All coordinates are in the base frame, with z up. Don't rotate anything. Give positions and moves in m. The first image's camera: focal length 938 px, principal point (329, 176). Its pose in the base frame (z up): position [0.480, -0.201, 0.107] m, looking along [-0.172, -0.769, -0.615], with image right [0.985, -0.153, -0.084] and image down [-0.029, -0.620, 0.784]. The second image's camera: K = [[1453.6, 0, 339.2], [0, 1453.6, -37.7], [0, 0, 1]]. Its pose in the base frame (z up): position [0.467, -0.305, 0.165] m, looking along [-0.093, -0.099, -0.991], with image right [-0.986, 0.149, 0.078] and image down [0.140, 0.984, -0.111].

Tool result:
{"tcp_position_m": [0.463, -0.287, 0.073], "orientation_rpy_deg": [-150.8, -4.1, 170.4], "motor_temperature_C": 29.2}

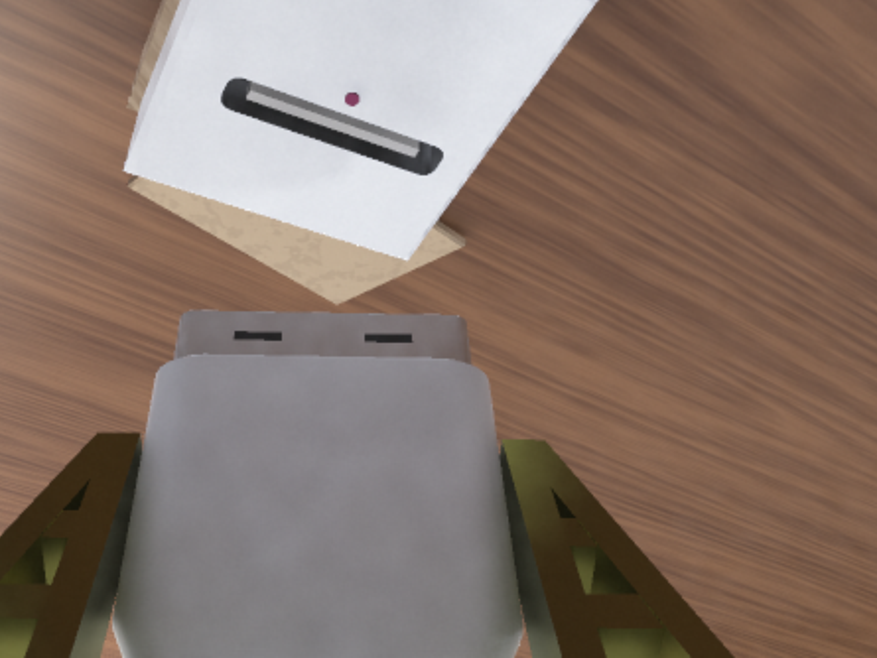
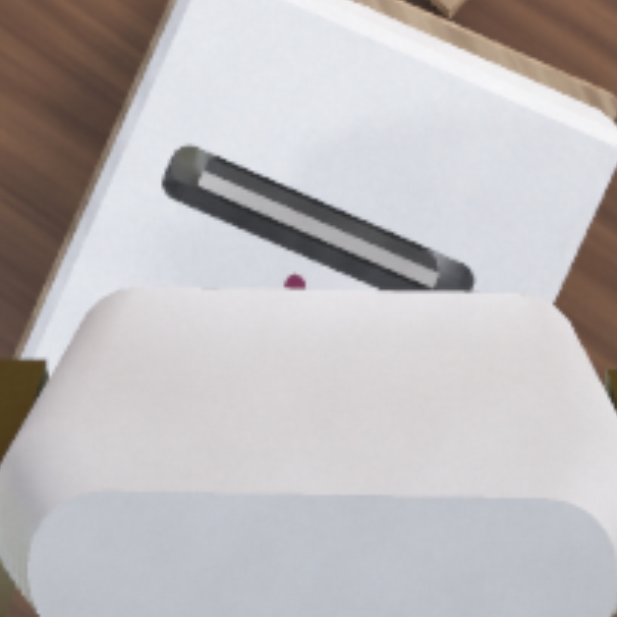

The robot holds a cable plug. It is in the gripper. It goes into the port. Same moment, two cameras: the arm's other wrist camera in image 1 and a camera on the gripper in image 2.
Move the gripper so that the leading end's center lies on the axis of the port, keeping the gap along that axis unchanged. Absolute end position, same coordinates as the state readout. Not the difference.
[0.464, -0.286, 0.073]
